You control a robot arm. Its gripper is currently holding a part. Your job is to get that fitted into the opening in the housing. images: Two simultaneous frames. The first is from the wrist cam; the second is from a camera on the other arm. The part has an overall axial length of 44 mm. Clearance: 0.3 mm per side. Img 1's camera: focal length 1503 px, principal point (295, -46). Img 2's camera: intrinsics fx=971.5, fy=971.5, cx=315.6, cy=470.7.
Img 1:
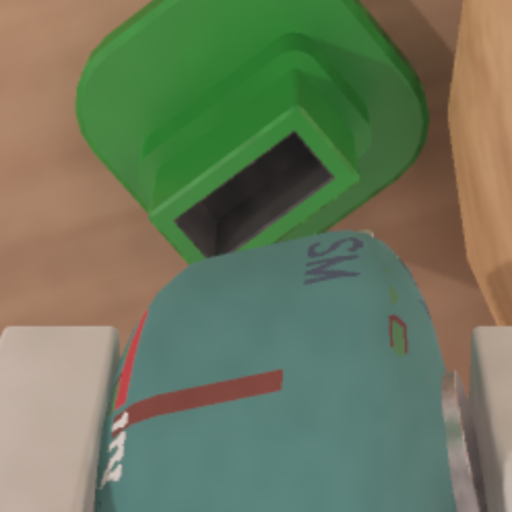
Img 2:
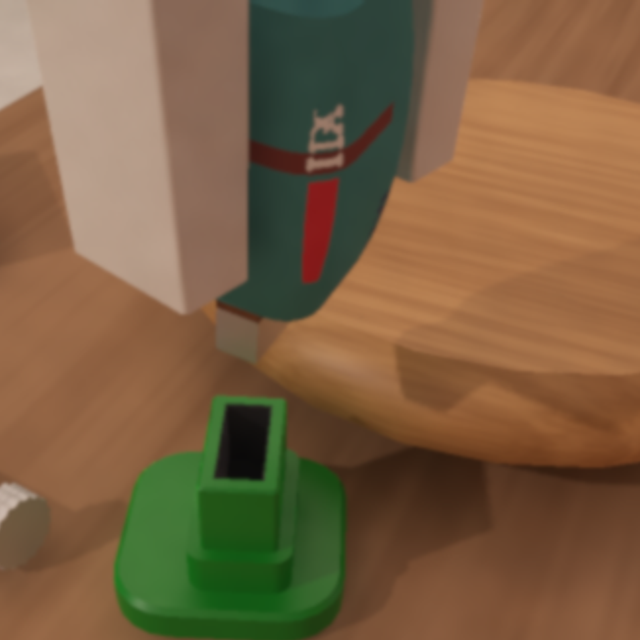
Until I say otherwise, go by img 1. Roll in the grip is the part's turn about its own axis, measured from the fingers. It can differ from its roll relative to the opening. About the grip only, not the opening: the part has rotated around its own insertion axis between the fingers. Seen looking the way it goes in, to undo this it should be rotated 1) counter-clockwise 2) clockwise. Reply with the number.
2
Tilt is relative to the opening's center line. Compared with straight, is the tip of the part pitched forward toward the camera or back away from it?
The tip is pitched forward toward the camera.
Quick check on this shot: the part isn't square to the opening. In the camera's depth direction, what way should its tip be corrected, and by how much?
Away from the camera, 6.2°
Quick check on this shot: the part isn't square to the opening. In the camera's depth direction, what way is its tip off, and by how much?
Toward the camera, 6.2°
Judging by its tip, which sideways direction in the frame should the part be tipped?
Left
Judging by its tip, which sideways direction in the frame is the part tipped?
Right
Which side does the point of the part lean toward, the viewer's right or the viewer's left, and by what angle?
The viewer's right, 2.5°
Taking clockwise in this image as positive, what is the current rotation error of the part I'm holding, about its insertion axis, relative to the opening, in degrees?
+23.2°
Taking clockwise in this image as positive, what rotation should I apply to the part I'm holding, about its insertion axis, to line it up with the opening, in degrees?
-23.2°
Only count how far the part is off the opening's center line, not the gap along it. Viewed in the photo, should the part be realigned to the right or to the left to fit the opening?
Left
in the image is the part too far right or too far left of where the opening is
too far right
